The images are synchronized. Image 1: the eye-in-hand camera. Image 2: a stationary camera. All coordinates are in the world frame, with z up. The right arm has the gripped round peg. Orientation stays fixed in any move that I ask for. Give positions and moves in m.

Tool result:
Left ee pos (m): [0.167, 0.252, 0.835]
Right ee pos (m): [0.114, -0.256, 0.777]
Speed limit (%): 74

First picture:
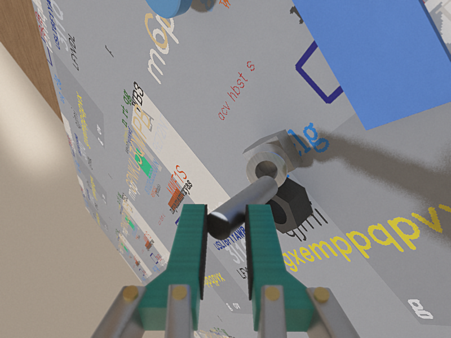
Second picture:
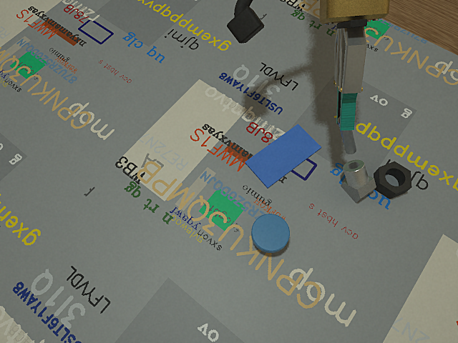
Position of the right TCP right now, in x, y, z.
[0.114, -0.256, 0.777]
